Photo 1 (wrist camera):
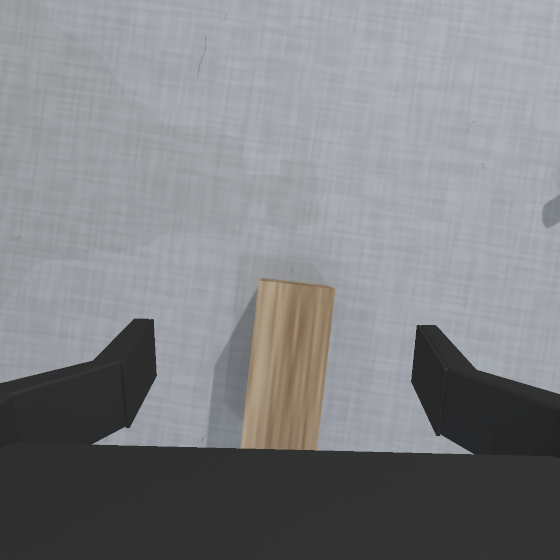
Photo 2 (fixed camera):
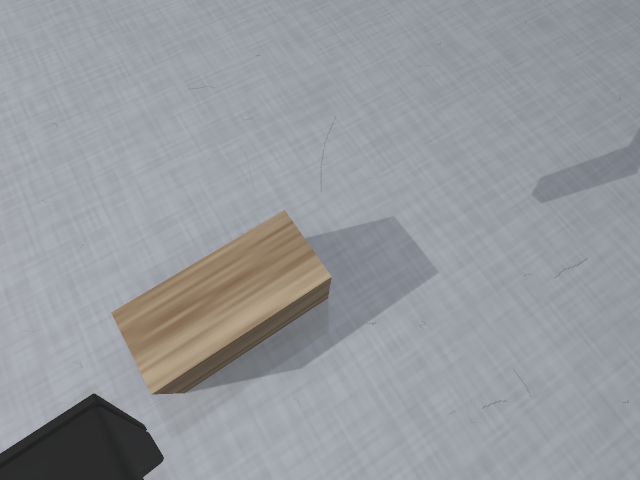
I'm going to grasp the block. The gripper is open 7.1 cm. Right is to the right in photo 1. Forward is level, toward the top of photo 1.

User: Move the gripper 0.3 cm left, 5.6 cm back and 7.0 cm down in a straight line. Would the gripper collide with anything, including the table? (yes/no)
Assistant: no
